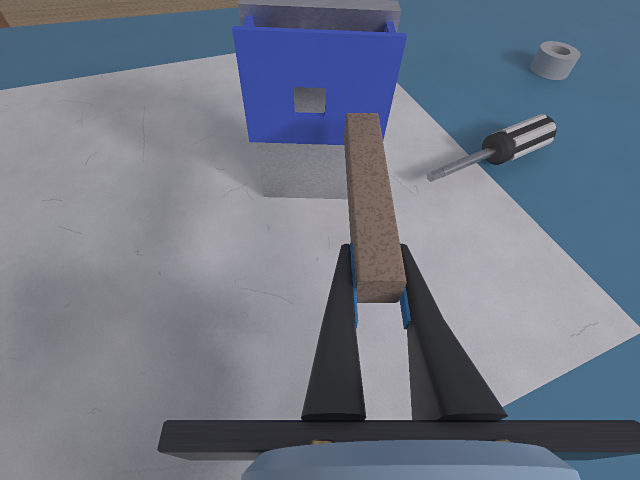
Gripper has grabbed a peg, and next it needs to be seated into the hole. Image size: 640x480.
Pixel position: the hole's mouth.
(309, 102)
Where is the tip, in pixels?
(360, 127)
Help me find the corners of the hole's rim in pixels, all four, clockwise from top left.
(293, 86), (326, 88), (324, 116), (294, 115)
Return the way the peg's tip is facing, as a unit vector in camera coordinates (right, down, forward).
[0.00, -0.81, 0.59]
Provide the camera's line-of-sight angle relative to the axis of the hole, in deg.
32.3
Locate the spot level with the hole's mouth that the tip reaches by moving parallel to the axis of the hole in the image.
(358, 106)
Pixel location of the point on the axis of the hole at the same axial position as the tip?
(309, 123)
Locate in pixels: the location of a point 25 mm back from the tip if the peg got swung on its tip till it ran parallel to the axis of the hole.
(365, 167)
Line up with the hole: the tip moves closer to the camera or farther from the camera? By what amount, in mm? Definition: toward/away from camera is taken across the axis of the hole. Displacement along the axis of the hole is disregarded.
3.4 mm closer
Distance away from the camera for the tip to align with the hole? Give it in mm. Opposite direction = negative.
-3.4
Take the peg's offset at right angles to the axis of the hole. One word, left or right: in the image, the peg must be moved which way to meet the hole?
left
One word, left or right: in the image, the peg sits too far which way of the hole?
right
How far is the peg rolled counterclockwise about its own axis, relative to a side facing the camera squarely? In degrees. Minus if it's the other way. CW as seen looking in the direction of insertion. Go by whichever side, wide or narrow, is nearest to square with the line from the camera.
-10.8
